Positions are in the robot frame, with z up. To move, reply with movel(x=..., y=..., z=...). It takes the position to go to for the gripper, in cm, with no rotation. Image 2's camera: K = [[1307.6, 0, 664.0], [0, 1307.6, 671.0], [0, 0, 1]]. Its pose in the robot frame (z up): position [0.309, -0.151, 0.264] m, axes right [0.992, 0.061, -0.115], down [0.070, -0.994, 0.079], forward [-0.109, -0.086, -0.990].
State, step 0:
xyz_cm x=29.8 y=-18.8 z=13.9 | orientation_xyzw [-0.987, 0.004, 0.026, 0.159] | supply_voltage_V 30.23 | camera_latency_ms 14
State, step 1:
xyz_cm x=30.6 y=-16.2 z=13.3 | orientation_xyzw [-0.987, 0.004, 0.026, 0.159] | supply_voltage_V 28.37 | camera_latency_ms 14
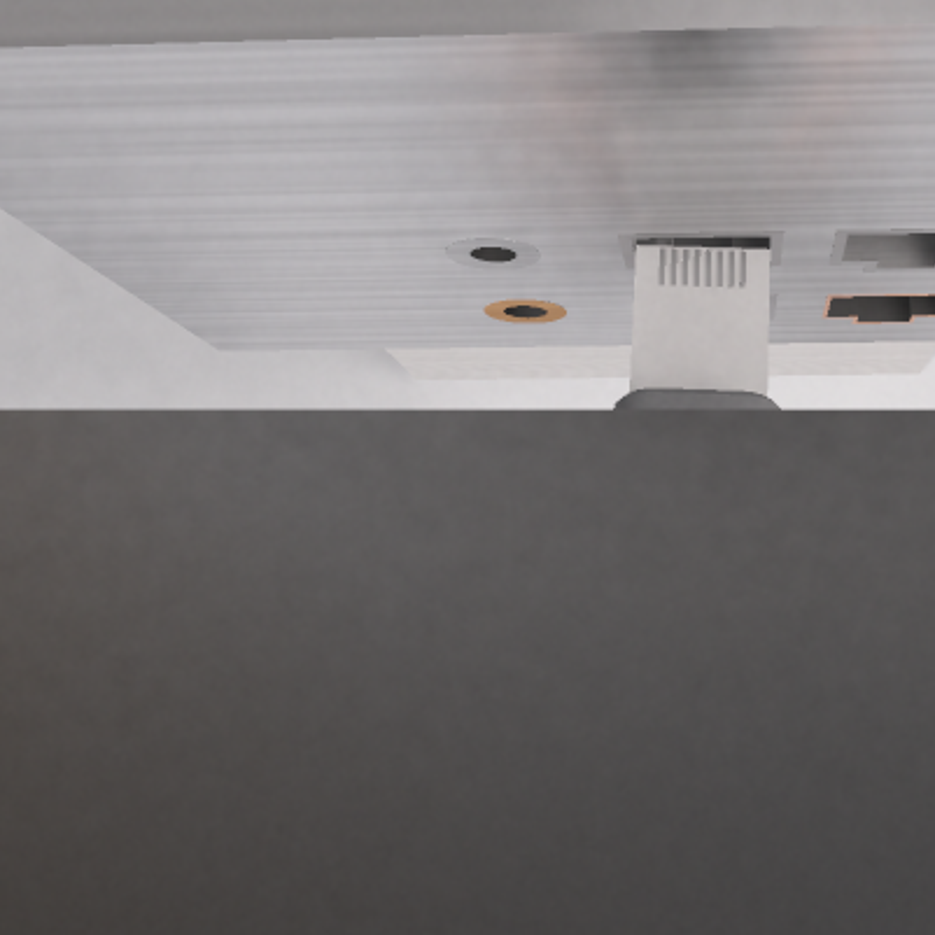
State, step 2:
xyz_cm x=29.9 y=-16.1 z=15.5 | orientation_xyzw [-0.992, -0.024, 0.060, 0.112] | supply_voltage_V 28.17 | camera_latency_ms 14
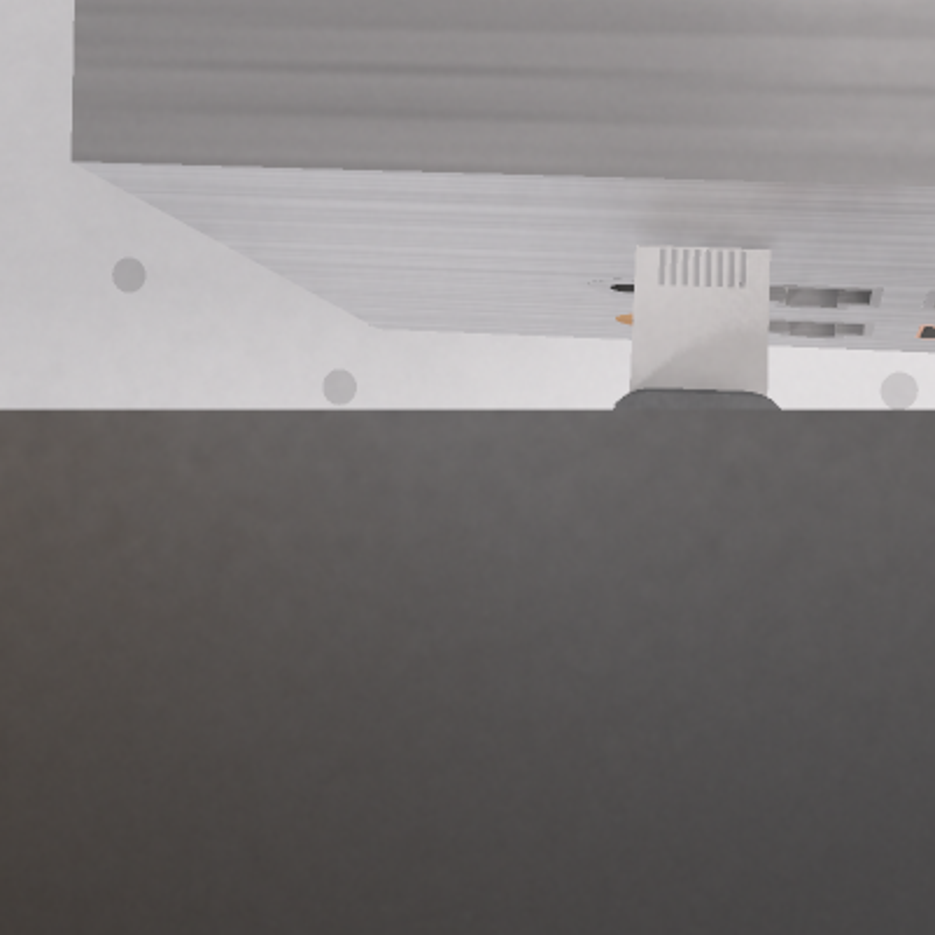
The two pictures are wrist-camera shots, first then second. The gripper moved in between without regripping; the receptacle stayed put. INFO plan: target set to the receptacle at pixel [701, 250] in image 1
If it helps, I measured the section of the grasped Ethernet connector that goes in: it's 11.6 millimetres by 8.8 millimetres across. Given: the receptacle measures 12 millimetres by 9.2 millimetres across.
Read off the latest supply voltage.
28.17 V

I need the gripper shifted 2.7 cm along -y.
movel(x=29.9, y=-18.8, z=15.5)

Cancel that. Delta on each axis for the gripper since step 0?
x=0.1 y=2.7 z=1.6
